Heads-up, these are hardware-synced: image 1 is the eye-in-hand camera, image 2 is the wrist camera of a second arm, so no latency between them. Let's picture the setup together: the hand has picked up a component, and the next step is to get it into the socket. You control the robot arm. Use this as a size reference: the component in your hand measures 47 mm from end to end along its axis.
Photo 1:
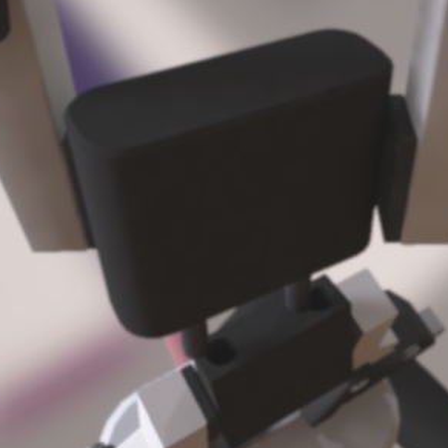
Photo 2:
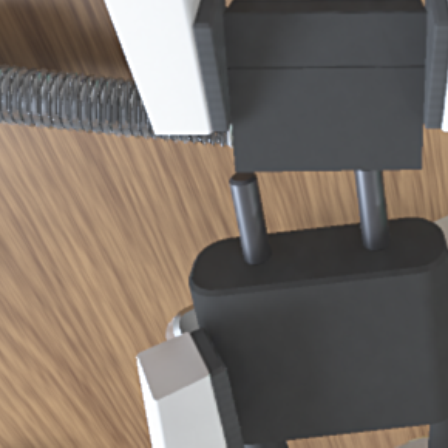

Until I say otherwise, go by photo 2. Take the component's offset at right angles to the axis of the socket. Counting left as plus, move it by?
-3.7 mm

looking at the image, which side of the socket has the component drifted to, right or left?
left

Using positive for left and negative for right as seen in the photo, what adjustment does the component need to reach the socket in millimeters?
-3.7 mm

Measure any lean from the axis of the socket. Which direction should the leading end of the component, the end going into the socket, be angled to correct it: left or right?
right

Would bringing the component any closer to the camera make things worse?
Yes

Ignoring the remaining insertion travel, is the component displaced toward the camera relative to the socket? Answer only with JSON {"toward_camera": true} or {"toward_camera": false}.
{"toward_camera": true}
